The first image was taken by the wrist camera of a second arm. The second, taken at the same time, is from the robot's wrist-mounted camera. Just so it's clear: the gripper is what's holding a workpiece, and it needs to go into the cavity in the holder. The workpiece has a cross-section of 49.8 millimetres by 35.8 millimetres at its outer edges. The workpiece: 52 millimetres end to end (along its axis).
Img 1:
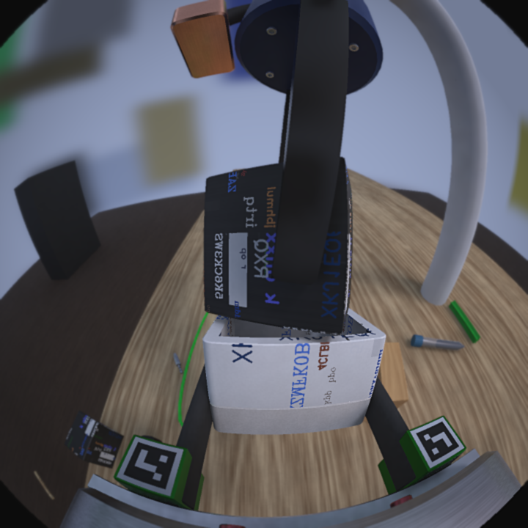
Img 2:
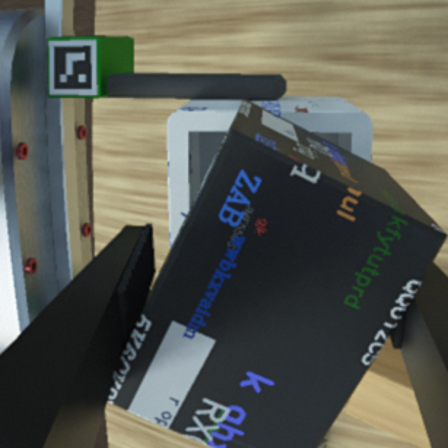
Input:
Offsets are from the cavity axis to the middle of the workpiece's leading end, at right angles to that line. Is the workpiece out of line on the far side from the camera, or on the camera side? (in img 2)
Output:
On the camera side, 3.8 mm.
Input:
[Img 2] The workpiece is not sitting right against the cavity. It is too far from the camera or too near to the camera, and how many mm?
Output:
Too near to the camera, by 3.8 mm.
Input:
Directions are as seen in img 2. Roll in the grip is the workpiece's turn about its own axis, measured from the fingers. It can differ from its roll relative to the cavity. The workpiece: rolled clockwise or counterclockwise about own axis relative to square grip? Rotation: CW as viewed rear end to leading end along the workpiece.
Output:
clockwise
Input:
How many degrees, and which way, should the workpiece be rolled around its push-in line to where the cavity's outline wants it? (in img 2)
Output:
26° counterclockwise.
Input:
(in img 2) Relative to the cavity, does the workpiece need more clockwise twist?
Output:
No.
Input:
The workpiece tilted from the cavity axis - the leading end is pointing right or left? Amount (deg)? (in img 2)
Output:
0 degrees
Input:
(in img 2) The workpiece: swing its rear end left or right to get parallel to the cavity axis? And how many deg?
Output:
0 degrees
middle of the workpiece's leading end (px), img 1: [283, 311]
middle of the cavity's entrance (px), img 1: [291, 318]
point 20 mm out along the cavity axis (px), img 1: [293, 269]
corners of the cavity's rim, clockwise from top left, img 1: [234, 305], [336, 305], [371, 332], [218, 336]
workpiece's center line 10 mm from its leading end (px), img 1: [284, 286]
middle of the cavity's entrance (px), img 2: [269, 240]
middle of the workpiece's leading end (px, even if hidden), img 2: [265, 229]
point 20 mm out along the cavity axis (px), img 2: [270, 269]
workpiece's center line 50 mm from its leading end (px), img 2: [266, 324]
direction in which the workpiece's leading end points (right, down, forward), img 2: [-0.03, -0.14, 0.99]
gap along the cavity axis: 3.5 mm
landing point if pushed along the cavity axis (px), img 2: [265, 225]
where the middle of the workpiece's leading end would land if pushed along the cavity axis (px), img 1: [282, 319]
